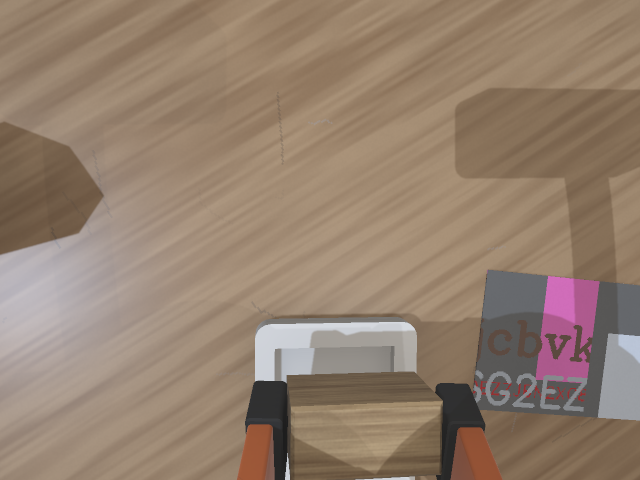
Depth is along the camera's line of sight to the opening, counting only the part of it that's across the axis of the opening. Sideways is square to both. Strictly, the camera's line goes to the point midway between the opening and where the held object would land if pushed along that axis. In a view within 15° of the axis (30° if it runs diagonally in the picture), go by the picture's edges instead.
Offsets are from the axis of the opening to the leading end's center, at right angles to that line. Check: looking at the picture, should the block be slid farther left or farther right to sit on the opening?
Farther left

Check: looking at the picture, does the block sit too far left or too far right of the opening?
Too far right
